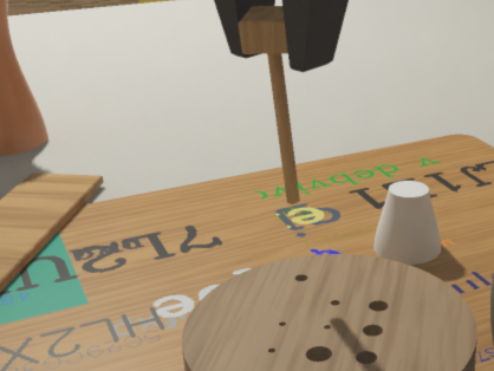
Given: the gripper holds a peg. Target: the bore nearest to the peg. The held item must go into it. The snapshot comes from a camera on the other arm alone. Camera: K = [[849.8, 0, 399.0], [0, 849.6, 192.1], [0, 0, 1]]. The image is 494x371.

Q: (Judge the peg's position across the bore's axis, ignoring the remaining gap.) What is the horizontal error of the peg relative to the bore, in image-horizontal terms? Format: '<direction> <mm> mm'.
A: left 1.6 mm
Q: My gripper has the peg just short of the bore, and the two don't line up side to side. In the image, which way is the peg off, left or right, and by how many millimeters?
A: Left, 1.6 mm
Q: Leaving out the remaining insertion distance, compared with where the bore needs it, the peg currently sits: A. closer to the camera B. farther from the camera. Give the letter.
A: A
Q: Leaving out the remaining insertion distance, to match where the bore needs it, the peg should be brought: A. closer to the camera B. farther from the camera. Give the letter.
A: B
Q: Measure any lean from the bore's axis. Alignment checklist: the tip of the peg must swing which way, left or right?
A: left
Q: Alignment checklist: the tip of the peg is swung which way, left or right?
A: right
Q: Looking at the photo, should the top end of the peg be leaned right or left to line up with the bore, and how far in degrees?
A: Right, 4°
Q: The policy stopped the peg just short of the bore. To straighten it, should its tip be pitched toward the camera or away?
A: Its tip should be pitched toward the camera.
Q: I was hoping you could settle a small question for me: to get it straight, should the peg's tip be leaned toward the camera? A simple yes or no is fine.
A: Yes
